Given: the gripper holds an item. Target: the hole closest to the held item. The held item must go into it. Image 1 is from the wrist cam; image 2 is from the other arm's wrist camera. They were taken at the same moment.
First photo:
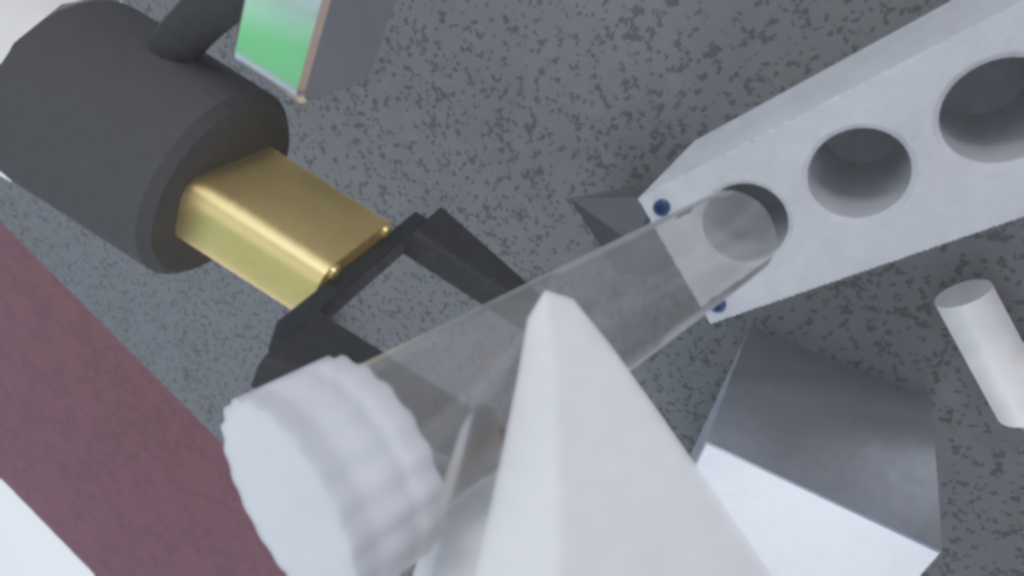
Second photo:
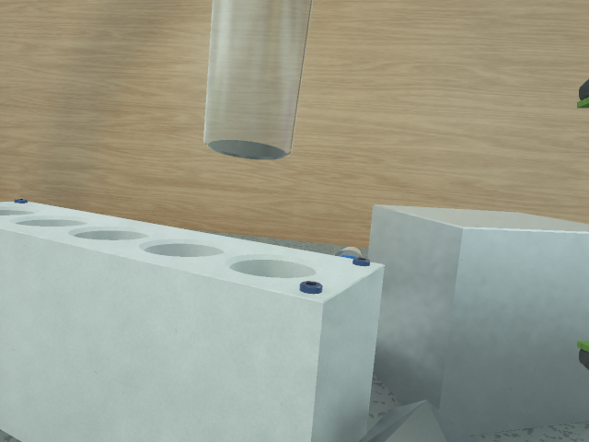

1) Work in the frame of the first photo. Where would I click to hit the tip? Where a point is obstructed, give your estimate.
[731, 235]

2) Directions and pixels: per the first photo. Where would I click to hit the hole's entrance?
[743, 225]

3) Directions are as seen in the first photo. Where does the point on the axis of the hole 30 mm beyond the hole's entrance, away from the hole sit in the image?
[720, 267]

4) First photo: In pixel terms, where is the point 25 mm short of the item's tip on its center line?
[680, 266]

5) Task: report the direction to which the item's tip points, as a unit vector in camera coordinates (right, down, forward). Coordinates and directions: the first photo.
[0.66, -0.33, 0.67]

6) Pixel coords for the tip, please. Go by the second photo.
[247, 149]

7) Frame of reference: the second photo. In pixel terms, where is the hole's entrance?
[273, 264]

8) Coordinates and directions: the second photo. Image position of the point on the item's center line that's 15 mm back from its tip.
[254, 88]

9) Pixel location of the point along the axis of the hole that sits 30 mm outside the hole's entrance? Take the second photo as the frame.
[281, 153]

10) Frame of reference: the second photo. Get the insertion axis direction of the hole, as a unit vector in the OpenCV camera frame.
[-0.08, 0.99, 0.14]

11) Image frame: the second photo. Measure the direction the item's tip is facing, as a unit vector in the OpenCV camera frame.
[-0.14, 0.92, 0.37]

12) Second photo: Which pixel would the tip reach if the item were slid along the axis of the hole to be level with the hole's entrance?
[240, 265]

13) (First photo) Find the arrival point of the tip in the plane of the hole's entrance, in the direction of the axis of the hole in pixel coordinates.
[753, 195]

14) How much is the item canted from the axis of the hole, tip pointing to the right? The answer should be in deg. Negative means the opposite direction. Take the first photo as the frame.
14

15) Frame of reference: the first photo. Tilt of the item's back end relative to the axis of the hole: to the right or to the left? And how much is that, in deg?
14° left

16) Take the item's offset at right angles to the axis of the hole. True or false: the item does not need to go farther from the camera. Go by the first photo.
False

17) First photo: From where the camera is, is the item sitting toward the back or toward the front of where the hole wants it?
front
